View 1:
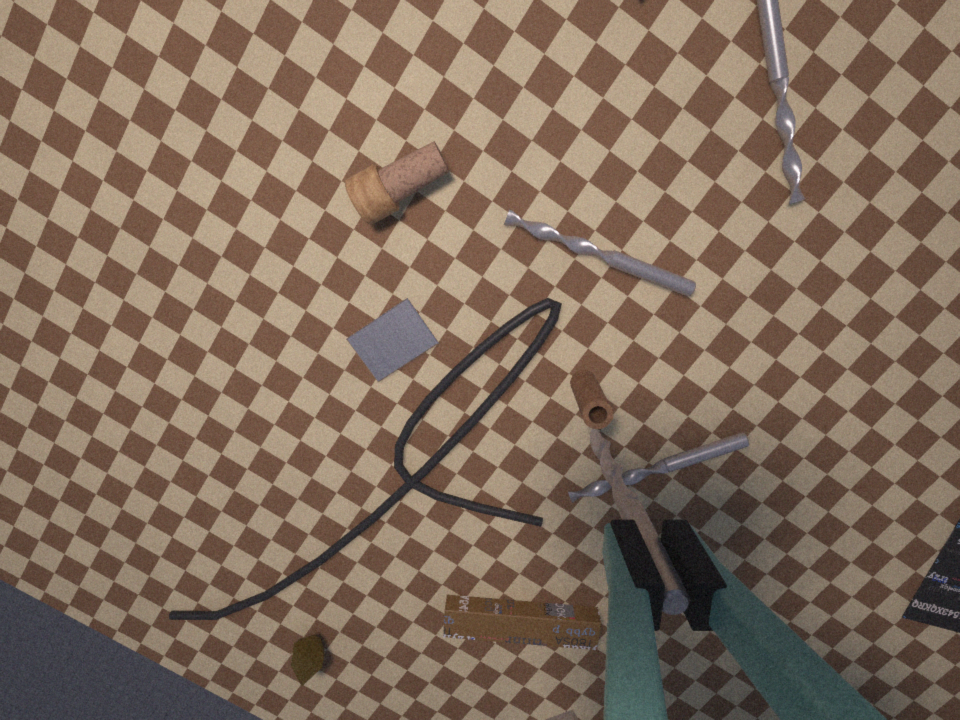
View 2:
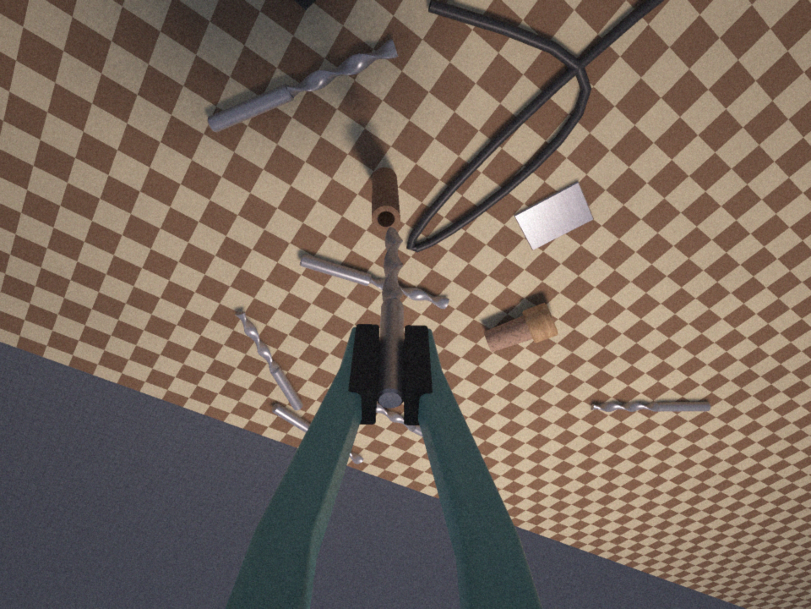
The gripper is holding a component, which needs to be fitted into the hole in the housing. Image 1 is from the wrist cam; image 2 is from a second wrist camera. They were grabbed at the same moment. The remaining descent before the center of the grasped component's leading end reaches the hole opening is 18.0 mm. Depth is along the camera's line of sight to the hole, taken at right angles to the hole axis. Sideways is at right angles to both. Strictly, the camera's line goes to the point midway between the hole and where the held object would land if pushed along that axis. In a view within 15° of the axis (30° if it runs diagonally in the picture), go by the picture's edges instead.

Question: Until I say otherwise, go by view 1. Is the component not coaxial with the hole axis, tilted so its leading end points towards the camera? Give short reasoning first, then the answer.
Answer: Leading end at (596, 436)
50 mm back along its center line: (627, 502)
If it were straight, that would be at (621, 498)
The difference has a component of 6.2 px away from the camera
At about 2.73 px/mm, that's 6.2 / 2.73 = 2.3 mm
Its rear end leans asin(2.3 / 50) = 3° that way, so its leading end points towards the camera
So: yes

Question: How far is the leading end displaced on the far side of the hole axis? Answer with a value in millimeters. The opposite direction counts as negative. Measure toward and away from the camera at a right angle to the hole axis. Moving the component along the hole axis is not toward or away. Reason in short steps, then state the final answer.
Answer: View 1: leading end at (596, 436), hole at (597, 414)
View 2: leading end at (394, 233), hole at (386, 219)
Let g be the gap along the axis, d the offset away from view 1's camera, and s the offset to the right in view 1
s ≈ -3.9 mm
In view 1 it looks 7.8 mm out along the axis: 0.4 g + 0.92 d + 0.02 s = 7.8
In view 2 it looks 6.4 mm out along the axis: 0.47 g - 0.82 d + 0.33 s = 6.4
Solving: g = 17.8 mm, d = 0.8 mm
So: 0.8

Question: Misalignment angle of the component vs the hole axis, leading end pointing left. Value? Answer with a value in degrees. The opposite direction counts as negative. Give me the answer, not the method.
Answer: 1

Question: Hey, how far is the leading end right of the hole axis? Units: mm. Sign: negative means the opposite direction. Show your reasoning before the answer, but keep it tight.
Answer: Leading end at (596, 436), hole at (597, 414)
Gap along the axis ≈ 18.0 mm
Pushed straight in, it lands at (590, 419)
Its miss has a component of 9.0 px left
Scale that way ≈ 2.29 px/mm
Offset = 9.0 / 2.29 = 3.9 mm
So: -3.9

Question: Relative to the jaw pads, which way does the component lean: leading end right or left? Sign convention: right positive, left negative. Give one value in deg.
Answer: 0
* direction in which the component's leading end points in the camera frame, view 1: [0.00, -0.31, 0.95]
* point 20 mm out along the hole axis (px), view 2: (386, 241)
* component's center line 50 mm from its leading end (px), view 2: (392, 300)
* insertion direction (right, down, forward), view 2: [-0.04, -0.62, 0.79]
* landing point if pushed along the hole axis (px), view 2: (392, 214)

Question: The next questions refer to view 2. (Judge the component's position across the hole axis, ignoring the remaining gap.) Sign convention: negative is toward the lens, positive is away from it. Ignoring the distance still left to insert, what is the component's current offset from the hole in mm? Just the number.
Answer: -2.2

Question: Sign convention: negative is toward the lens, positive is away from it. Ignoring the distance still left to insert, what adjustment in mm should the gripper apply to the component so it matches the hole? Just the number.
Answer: 2.2
